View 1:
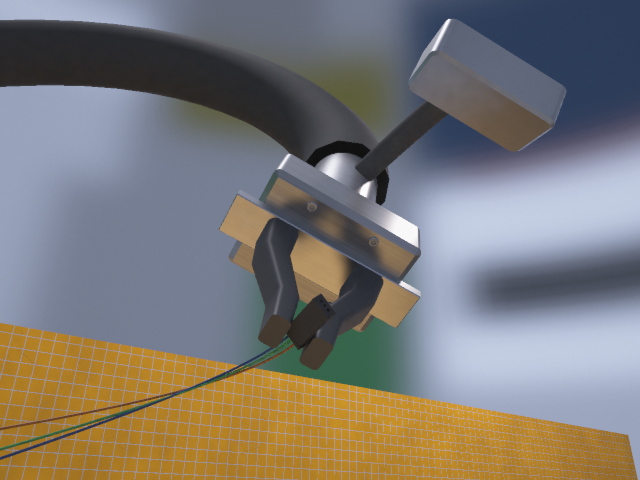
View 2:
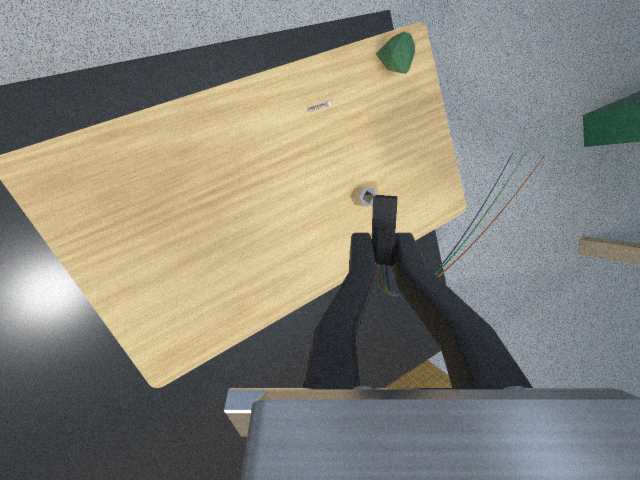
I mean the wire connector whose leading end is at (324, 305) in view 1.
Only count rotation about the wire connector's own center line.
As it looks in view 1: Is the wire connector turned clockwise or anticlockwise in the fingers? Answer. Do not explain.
clockwise
